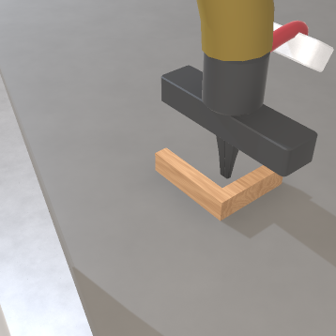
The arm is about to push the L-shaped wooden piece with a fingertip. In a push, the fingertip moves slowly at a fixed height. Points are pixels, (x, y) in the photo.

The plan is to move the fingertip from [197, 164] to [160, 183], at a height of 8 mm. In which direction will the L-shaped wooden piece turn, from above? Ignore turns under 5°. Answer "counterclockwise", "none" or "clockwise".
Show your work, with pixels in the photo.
In the photo, it goes mostly left.
The center of mass is at [217, 183].
The push's line passes above the center of mass.
Pushing left, above the center of mass, turns it counterclockwise.
Answer: counterclockwise
